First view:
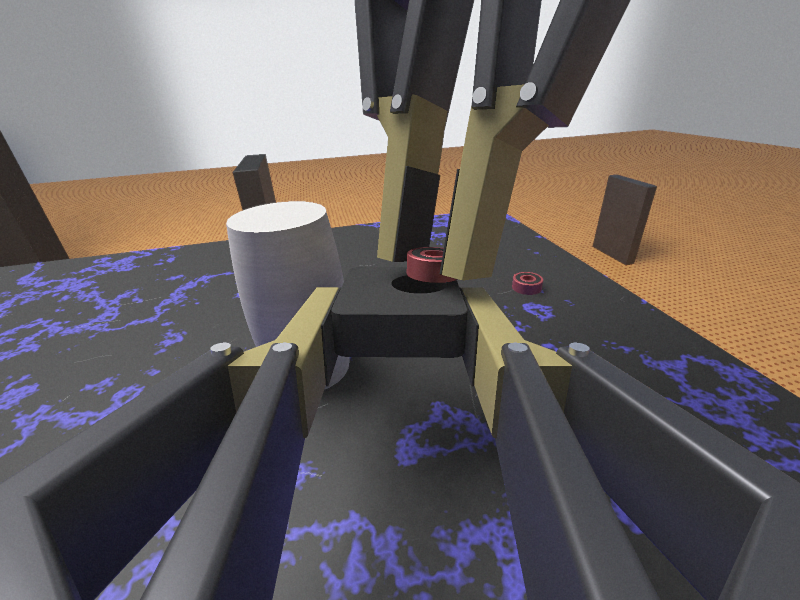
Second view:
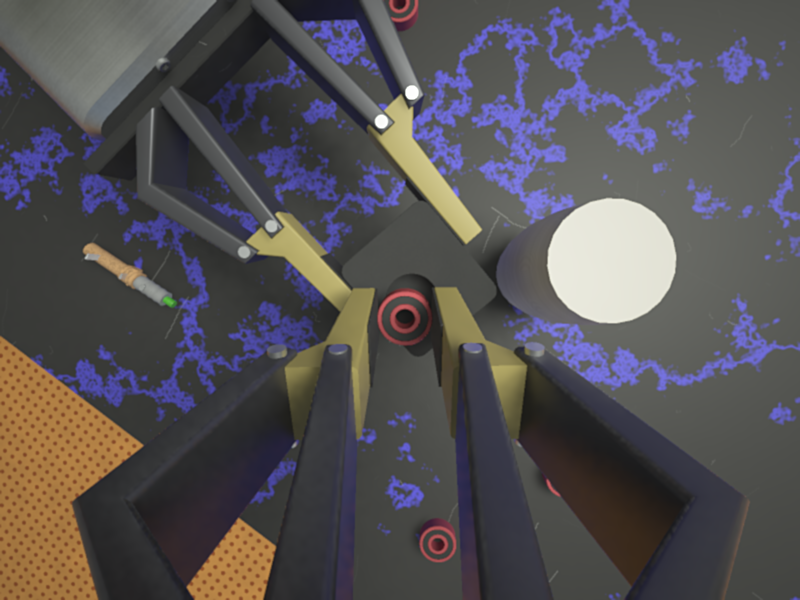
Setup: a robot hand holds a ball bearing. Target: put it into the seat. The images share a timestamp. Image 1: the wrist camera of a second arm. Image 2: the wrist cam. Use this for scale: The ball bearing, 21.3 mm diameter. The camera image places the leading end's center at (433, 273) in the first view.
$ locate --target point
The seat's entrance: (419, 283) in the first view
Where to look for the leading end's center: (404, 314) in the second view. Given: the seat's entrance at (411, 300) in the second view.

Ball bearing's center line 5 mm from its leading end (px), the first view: (434, 261)
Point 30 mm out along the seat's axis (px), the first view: (420, 205)
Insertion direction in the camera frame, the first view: [0.00, 0.92, 0.38]
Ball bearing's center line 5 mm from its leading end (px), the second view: (404, 317)
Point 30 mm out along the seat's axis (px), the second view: (414, 314)
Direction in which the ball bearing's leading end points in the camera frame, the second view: [0.01, -0.18, 0.98]
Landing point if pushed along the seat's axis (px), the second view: (404, 312)
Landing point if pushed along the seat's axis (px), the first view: (433, 281)
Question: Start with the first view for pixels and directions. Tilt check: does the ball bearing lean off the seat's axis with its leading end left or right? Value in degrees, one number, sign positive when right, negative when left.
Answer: -1
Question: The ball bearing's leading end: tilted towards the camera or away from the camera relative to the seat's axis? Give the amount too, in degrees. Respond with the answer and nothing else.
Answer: Towards, 1°
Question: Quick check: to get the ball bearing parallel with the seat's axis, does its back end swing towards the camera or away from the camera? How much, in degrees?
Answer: Towards, 1°
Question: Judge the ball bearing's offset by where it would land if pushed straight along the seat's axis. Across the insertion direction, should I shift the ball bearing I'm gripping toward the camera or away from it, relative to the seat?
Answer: I should shift it toward the camera.
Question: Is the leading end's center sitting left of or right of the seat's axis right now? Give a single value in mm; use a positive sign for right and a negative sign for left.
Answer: +6
